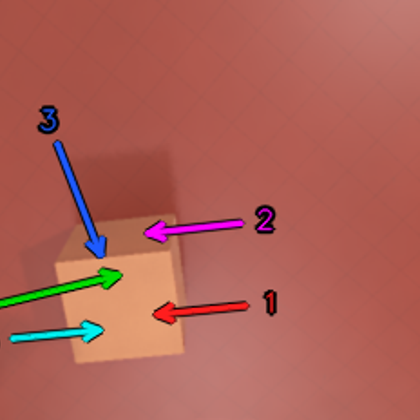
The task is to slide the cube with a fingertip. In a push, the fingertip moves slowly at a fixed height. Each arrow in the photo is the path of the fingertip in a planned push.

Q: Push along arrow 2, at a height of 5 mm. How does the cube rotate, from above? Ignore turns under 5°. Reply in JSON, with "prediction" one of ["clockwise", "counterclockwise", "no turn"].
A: {"prediction": "counterclockwise"}

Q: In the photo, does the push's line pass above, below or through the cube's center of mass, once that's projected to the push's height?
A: Above it

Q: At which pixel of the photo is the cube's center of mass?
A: (127, 285)

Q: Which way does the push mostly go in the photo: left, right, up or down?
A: left

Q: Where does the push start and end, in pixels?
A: From (240, 223) to (148, 233)
